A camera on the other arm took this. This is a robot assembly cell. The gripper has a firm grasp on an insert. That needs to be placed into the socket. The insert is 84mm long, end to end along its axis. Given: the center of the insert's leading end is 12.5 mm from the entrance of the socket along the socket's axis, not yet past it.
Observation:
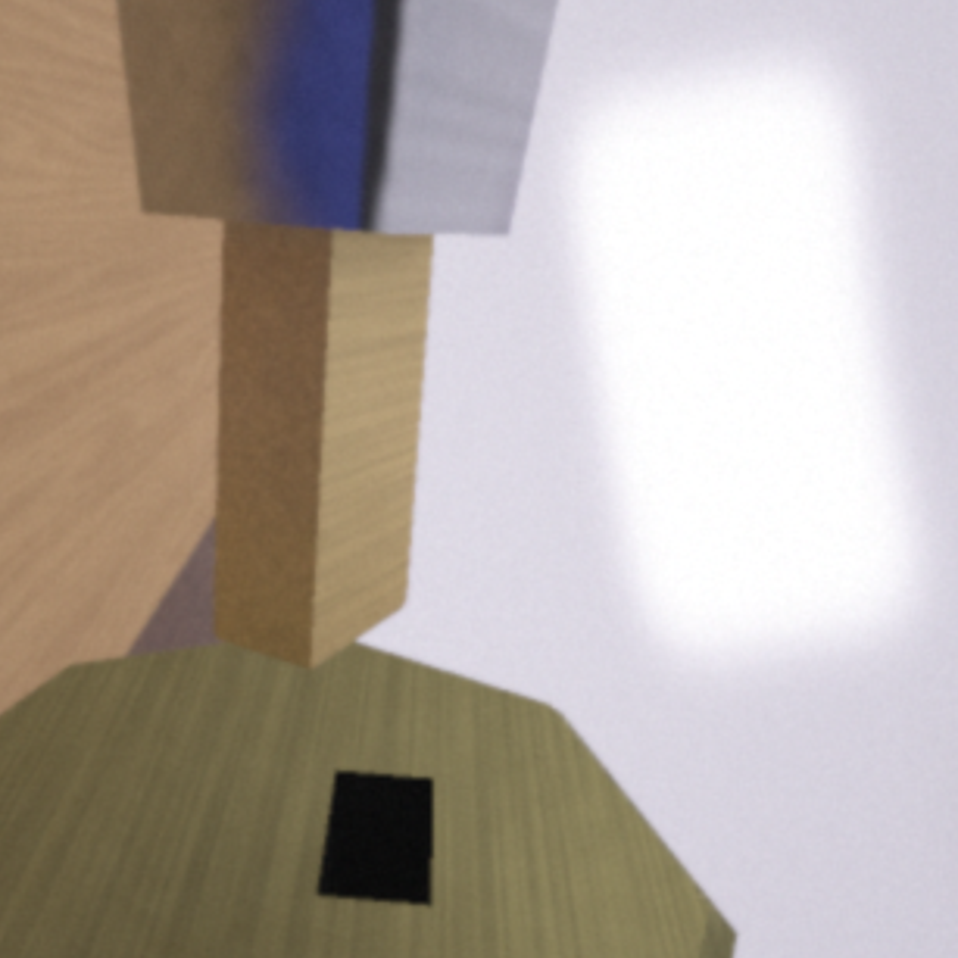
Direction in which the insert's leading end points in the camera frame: [-0.07, 0.97, 0.24]
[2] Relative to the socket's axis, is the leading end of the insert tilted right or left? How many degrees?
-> 0 degrees
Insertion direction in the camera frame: [-0.06, 0.92, 0.38]
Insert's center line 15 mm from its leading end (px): [330, 308]
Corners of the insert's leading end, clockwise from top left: [218, 639], [318, 585], [402, 609], [310, 670]
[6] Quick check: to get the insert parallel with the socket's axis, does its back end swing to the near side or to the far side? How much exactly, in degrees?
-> Near side, 8 degrees
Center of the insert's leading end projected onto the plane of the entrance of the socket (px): [307, 826]
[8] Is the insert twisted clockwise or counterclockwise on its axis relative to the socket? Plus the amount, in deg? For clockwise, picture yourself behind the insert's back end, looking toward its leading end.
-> Clockwise, 27 degrees
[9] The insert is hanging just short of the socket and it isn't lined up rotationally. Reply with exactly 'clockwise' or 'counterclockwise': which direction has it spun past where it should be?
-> clockwise
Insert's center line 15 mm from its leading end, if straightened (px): [326, 317]
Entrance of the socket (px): [379, 832]
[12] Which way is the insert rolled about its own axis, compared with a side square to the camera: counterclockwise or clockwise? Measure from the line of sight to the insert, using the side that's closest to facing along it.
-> Clockwise
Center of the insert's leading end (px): [314, 623]
